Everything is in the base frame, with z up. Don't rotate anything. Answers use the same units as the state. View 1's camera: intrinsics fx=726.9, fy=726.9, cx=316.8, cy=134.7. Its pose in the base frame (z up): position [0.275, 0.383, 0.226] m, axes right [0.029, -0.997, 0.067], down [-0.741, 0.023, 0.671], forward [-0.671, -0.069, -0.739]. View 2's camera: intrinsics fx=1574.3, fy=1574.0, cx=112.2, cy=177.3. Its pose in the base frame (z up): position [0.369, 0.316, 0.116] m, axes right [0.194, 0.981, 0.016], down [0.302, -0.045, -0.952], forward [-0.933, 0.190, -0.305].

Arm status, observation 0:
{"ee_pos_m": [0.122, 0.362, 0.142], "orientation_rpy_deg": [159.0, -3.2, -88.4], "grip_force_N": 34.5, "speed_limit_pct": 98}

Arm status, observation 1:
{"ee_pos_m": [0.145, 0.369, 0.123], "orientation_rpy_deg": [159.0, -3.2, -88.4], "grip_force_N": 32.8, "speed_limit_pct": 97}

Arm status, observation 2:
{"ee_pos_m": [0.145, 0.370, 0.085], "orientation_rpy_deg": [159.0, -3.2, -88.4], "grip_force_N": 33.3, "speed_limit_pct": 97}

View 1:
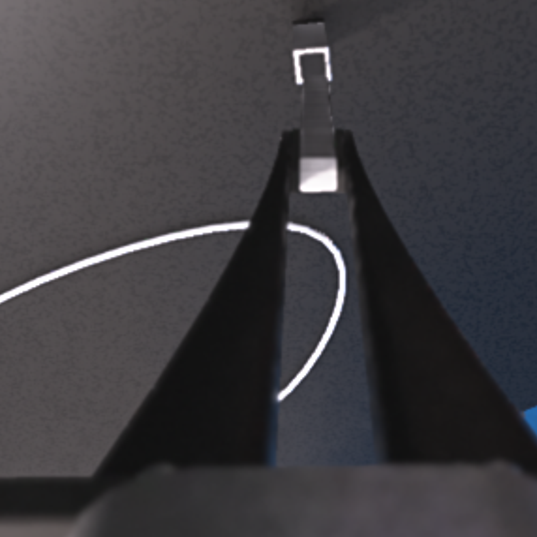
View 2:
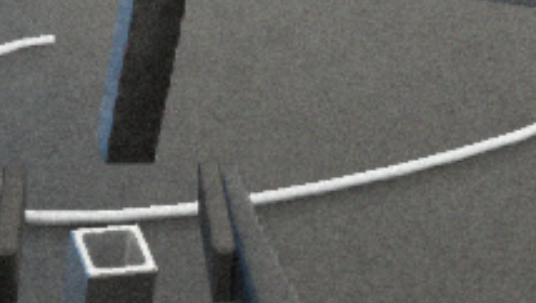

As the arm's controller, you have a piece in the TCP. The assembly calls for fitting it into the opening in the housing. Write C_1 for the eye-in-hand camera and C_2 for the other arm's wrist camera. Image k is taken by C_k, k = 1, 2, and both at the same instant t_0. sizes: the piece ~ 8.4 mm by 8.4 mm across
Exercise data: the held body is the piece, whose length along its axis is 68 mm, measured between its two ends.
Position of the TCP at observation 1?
[0.145, 0.369, 0.123]

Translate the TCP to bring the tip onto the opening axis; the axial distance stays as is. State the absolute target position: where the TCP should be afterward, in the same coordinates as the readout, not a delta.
[0.147, 0.370, 0.084]

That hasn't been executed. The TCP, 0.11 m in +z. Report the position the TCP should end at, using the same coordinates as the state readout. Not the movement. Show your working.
Now at [0.145, 0.370, 0.085]
Move by [0.000, 0.000, 0.110]
x: 0.145 + 0.000 = 0.145
y: 0.370 + 0.000 = 0.370
z: 0.085 + 0.110 = 0.195
Answer: [0.145, 0.370, 0.195]

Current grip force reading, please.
33.3 N
